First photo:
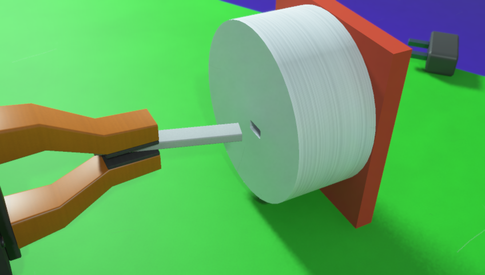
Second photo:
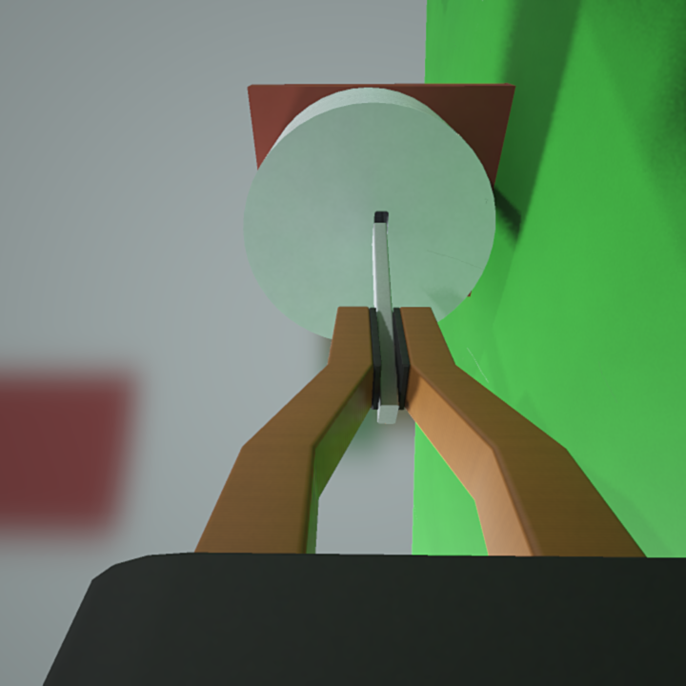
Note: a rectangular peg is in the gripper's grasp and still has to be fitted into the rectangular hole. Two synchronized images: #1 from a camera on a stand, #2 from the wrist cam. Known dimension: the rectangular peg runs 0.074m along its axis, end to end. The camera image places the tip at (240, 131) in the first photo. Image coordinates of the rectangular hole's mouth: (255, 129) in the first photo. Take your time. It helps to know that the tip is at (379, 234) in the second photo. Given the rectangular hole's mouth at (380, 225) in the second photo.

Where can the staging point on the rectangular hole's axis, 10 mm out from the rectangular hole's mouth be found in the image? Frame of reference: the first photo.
(238, 134)
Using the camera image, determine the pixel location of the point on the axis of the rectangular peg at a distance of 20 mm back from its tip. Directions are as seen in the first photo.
(202, 135)
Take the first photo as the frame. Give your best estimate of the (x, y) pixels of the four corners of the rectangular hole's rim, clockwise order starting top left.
(250, 119), (260, 130), (260, 139), (249, 127)
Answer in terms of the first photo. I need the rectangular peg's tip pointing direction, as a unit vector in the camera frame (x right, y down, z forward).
[0.98, -0.10, 0.18]
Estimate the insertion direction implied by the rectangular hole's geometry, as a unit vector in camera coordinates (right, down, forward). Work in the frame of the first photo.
[0.89, -0.26, 0.38]
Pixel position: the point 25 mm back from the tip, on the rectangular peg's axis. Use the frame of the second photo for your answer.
(381, 282)
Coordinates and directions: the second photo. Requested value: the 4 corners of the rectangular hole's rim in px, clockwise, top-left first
(374, 211), (389, 211), (387, 239), (373, 239)
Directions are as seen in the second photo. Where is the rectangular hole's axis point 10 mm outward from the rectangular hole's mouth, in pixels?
(382, 235)
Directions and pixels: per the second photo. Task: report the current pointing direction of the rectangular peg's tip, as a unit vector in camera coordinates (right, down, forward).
[0.02, -0.80, 0.60]
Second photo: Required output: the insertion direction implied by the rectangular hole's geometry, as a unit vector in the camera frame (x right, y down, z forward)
[0.01, -0.61, 0.79]
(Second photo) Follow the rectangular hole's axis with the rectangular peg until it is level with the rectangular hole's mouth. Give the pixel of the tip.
(377, 225)
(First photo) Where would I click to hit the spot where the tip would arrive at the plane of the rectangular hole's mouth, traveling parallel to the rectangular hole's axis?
(255, 127)
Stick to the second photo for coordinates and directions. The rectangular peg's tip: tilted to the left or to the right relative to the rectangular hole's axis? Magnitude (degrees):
3.7° right
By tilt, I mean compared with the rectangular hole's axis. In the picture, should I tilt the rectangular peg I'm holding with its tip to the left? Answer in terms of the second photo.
Yes
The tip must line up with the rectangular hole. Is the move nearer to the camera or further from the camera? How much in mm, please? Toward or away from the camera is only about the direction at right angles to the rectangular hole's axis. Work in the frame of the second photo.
0.3 mm further
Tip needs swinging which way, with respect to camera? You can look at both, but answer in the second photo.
Away from the camera.
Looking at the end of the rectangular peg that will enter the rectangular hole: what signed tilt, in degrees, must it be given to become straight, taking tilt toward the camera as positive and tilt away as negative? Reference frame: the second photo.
-15.3°
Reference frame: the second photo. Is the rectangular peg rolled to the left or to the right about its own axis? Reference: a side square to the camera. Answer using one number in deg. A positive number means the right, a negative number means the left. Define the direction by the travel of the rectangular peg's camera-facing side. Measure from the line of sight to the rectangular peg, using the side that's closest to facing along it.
5.9
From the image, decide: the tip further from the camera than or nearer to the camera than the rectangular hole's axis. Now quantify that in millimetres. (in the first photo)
0.8 mm nearer
